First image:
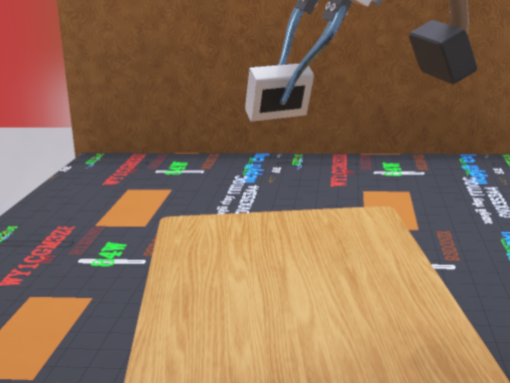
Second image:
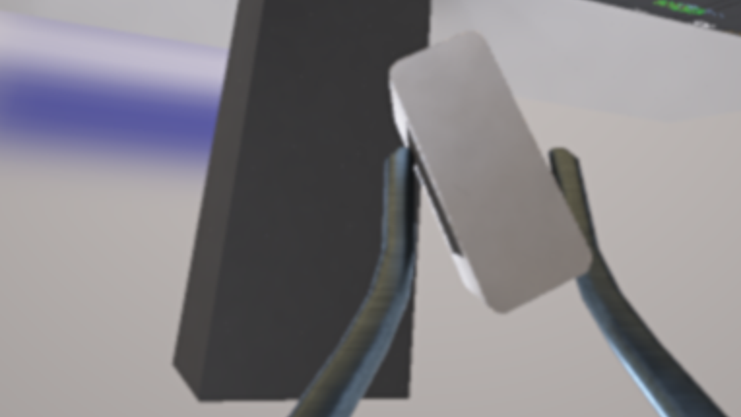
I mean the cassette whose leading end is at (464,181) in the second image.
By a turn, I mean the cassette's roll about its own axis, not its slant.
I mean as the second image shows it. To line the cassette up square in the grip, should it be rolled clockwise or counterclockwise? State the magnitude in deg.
clockwise, 24°

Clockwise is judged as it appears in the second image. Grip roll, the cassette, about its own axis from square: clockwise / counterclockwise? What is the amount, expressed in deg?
counterclockwise, 24°

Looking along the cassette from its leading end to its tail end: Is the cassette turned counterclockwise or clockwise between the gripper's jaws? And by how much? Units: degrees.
clockwise, 24°

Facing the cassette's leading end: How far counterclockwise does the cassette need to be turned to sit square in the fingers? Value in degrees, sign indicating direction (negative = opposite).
24
